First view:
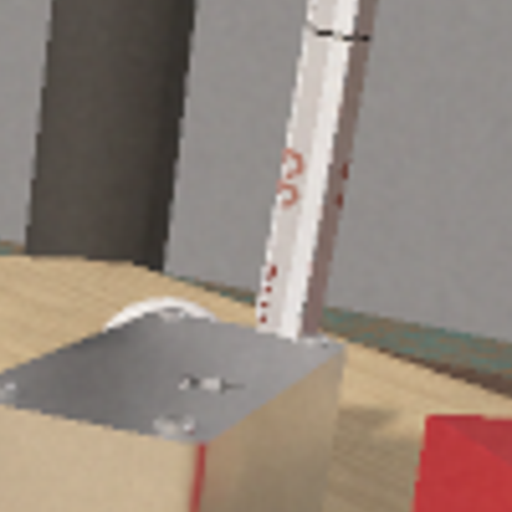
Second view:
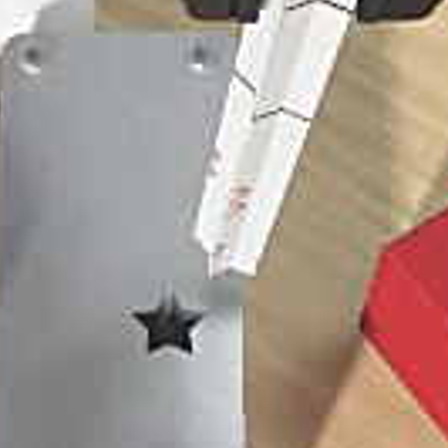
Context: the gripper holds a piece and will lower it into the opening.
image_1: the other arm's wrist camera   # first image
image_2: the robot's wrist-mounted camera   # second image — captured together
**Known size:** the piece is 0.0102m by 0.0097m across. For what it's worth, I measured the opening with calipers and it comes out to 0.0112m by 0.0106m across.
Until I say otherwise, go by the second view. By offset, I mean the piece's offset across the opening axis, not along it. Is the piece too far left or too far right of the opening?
right
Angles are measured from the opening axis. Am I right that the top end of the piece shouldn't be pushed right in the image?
Yes
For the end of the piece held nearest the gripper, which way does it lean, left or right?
right
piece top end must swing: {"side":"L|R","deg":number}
{"side":"L","deg":5}
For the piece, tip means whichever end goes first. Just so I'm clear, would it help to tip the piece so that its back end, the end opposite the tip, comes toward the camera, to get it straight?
No
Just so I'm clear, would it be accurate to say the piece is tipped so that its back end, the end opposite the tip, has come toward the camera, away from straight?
Yes
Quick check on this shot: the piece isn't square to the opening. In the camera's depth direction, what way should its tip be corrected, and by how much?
Toward the camera, 5°
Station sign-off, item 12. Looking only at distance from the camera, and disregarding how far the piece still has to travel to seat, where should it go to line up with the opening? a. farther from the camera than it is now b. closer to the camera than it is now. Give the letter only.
b
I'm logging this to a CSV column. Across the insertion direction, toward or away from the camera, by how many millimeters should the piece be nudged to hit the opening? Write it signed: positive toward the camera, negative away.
9
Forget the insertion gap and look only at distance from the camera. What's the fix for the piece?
Move it toward the camera.
